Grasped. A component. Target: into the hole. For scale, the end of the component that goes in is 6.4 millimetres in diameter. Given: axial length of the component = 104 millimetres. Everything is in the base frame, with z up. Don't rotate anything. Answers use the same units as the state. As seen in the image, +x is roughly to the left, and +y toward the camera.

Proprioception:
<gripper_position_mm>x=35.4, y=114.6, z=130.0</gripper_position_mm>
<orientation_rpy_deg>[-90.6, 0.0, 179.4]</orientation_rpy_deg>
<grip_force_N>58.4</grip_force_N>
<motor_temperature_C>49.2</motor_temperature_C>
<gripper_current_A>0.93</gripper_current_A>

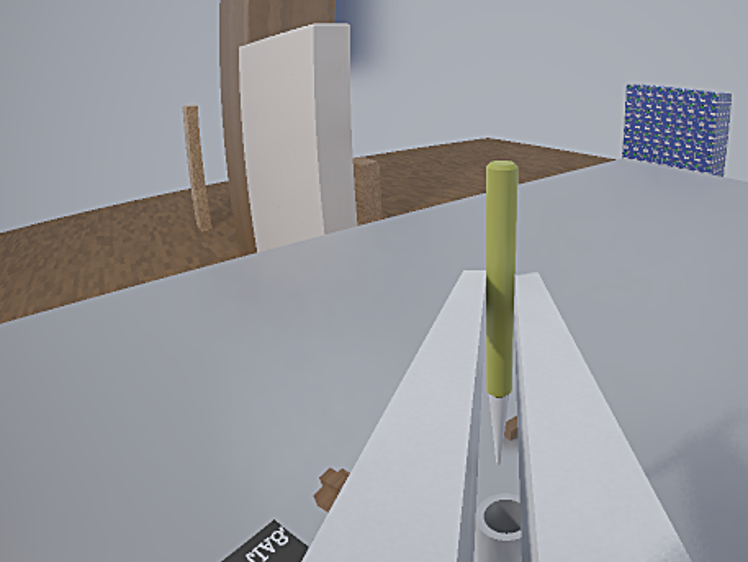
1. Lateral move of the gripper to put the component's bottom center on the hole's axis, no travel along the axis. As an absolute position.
x=33.1, y=135.8, z=130.0
